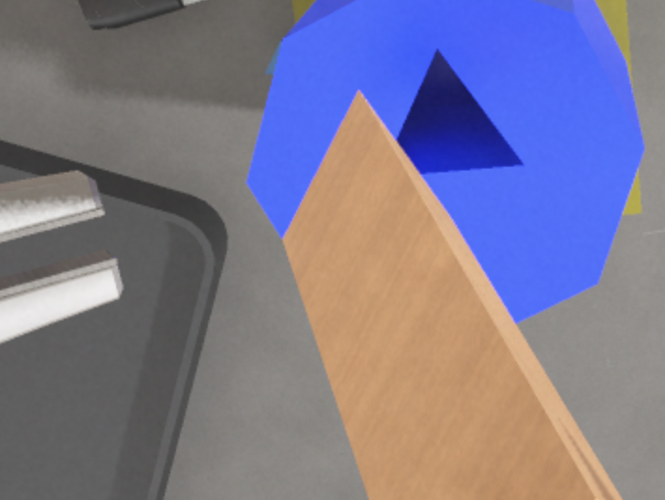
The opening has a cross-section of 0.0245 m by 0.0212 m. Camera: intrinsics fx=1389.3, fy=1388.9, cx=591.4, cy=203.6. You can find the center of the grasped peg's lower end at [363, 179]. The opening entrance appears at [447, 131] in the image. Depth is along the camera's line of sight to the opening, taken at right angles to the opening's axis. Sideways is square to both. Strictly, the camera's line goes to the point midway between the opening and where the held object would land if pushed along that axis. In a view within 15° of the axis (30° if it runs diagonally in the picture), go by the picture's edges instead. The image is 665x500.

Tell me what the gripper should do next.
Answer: Tilt the grasped peg's rear end 18 degrees left, pivoting on its tip. Roll it 4 degrees counterclockwise, as seen from its rear end. Shift the grasped peg 9.6 mm right and 0.5 mm farther from the camera. Then slide it straight in.

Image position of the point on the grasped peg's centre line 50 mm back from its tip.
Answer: [449, 351]

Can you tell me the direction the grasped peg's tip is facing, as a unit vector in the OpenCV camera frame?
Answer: [-0.33, -0.39, 0.86]

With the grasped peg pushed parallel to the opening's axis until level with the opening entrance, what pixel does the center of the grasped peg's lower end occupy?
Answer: [392, 109]

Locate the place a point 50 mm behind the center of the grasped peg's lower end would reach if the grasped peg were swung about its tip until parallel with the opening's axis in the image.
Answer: [302, 325]
